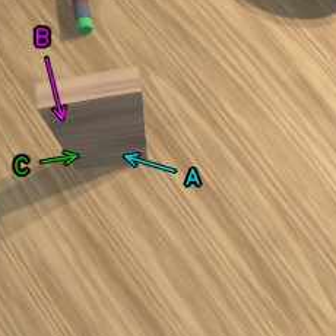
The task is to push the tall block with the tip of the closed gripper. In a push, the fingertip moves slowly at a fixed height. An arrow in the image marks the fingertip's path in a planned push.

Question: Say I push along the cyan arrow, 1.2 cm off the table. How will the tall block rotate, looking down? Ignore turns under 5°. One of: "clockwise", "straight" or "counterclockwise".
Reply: counterclockwise
